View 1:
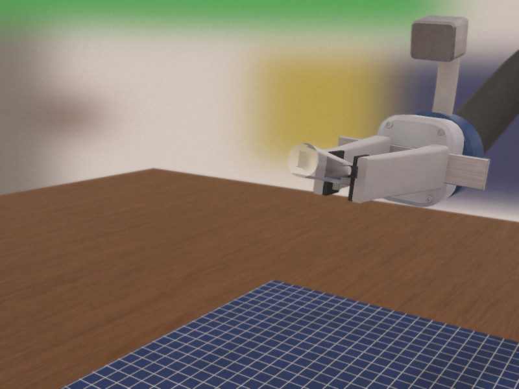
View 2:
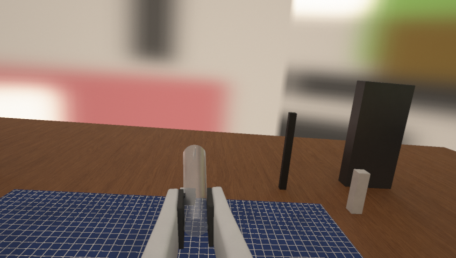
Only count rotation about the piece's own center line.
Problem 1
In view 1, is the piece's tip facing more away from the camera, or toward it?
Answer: Toward
